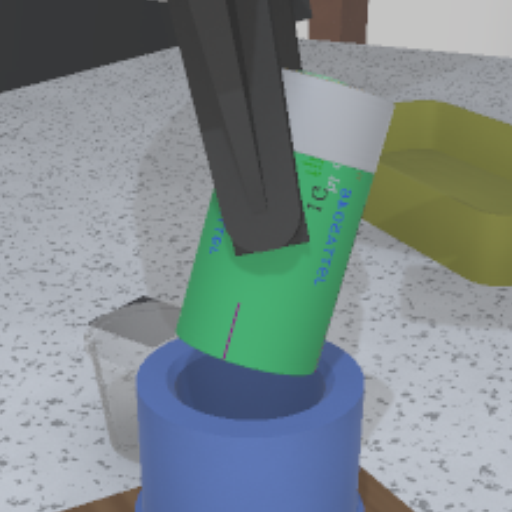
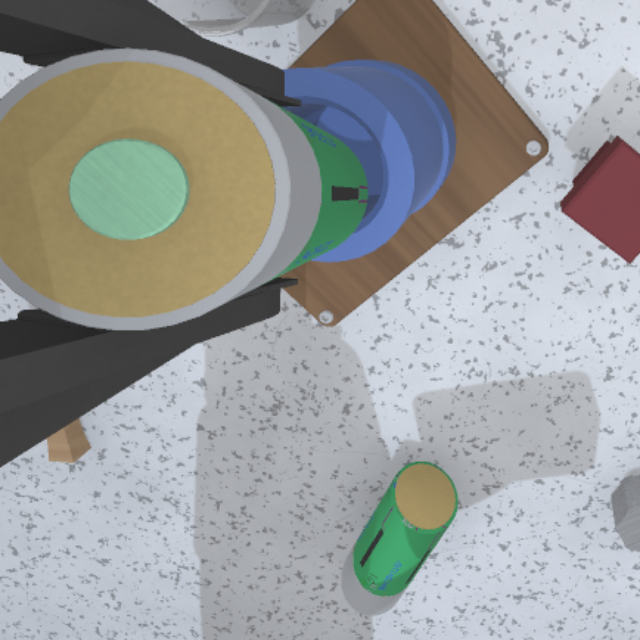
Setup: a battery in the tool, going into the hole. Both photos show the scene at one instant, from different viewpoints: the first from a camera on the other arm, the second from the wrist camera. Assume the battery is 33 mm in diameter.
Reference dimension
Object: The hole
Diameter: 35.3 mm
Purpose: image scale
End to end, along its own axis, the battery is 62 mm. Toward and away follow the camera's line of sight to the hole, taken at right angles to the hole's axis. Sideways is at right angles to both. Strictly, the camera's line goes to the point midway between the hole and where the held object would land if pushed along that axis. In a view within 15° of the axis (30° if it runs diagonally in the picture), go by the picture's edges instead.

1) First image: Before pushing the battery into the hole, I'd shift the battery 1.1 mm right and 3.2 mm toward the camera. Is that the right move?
Not yet. That move goes the wrong way. Tilt the battery's rear end 15 degrees left and 15 degrees toward the camera, pivoting on its tip. Shift the battery 1.1 mm right and 3.2 mm away from the camera. Then push it straight in.
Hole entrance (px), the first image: (250, 375)
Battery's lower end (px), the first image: (245, 350)
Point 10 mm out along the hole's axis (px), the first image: (250, 337)
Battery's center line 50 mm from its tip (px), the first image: (306, 133)
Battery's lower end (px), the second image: (299, 192)
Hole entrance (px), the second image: (315, 171)
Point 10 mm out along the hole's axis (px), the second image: (295, 181)
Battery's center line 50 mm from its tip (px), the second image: (187, 190)
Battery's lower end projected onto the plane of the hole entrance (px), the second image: (315, 183)
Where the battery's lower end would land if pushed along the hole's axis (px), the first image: (245, 382)
